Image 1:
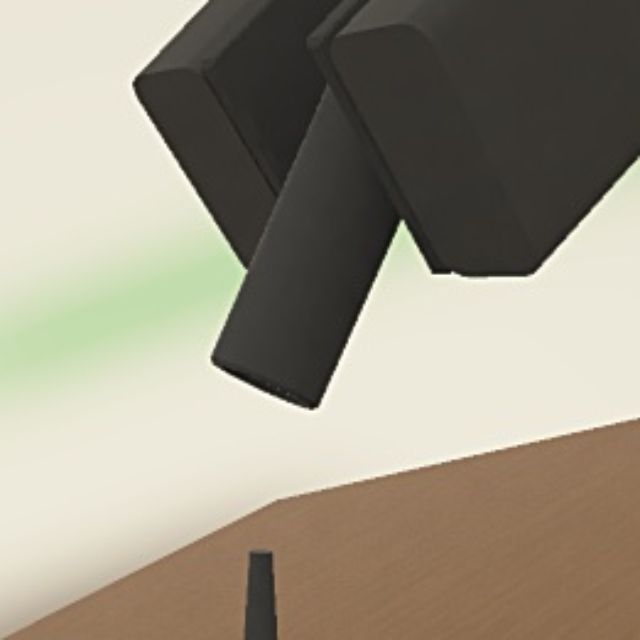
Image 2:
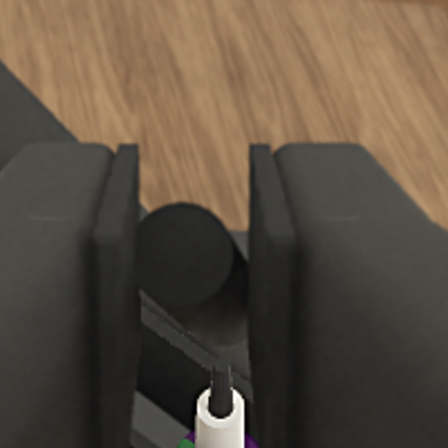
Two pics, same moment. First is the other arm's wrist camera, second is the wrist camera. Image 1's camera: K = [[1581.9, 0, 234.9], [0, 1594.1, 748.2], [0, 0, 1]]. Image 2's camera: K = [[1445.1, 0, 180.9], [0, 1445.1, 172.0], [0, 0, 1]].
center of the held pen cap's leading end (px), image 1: (263, 386)
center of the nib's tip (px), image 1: (261, 551)
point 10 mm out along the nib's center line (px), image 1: (261, 424)
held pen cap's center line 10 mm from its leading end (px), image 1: (315, 265)
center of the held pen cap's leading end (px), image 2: (222, 303)
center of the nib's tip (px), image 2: (221, 364)
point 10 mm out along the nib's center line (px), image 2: (223, 318)
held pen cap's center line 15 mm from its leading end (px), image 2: (202, 280)
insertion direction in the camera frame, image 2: [0.01, 0.61, 0.79]
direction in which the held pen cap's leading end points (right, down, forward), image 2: [0.15, 0.24, 0.96]
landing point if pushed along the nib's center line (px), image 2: (220, 364)
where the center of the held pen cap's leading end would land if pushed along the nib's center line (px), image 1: (262, 551)

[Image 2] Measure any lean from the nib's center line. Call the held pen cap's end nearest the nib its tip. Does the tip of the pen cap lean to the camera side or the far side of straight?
It leans to the far side, by 24°.

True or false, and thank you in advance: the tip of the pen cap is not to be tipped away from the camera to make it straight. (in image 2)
True
